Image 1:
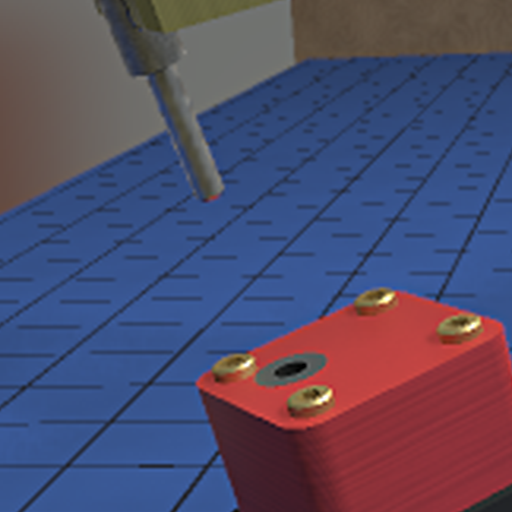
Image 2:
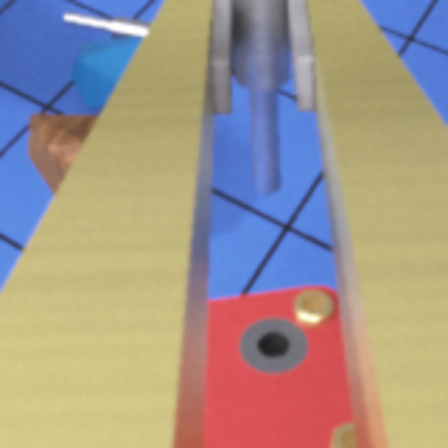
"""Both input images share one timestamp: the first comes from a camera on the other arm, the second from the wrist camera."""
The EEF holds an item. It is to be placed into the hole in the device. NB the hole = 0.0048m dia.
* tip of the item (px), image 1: (211, 197)
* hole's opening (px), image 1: (290, 369)
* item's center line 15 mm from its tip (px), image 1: (166, 87)
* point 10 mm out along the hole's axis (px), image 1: (270, 303)
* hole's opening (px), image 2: (273, 344)
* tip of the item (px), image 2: (267, 189)
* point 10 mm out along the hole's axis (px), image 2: (271, 293)
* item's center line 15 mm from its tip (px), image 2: (263, 96)
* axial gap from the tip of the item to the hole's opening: 26 mm
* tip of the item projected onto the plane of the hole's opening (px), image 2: (273, 327)
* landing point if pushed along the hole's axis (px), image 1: (269, 378)
